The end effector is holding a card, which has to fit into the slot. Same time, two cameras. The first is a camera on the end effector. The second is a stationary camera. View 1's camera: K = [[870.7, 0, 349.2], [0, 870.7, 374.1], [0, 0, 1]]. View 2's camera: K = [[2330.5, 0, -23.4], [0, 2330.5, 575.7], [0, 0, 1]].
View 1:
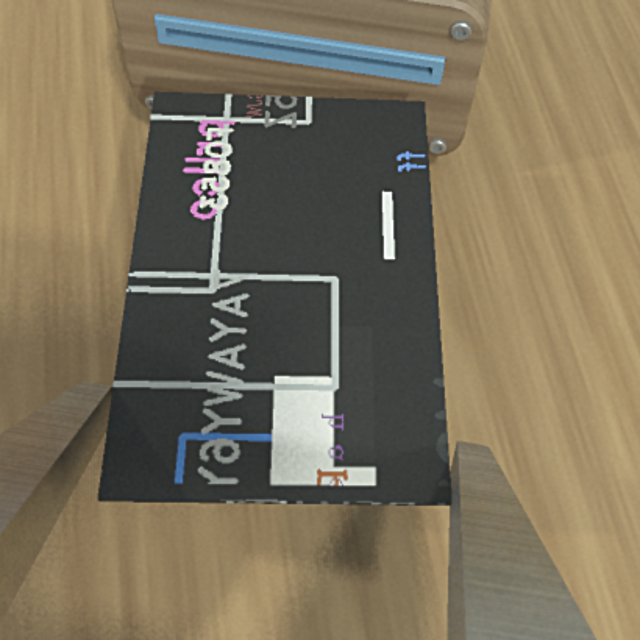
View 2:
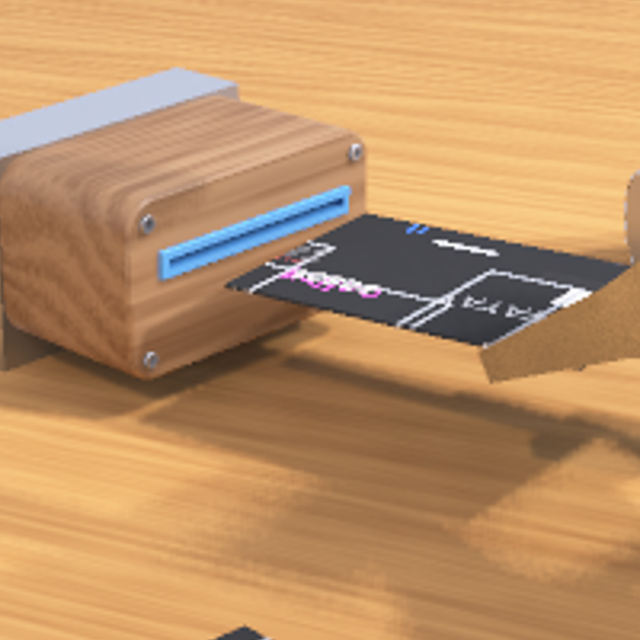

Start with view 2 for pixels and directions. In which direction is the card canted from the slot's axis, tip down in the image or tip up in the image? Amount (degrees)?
down, 5°
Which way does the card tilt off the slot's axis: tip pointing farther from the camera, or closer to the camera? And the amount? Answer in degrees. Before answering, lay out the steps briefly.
If it were straight, the card would be seen about 49° from end-on
It's seen about 57° from end-on
Its rear end leans 57 - 49 = 8° farther from the camera, so its tip points closer to the camera
=> closer, 8°
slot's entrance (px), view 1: (298, 52)
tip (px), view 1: (290, 97)
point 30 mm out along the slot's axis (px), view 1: (270, 162)
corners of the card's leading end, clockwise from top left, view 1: (161, 91), (418, 100), (417, 103), (162, 94)
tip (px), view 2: (297, 248)
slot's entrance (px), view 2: (259, 232)
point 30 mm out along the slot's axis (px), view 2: (357, 263)
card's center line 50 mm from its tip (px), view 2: (492, 291)
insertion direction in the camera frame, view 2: [-0.62, -0.33, 0.71]
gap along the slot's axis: 11.5 mm
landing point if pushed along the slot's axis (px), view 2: (260, 237)
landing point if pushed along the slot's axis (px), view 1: (300, 57)
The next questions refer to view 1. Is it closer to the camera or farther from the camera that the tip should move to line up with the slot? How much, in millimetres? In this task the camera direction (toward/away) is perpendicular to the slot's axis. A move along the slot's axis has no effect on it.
closer, 1.2 mm
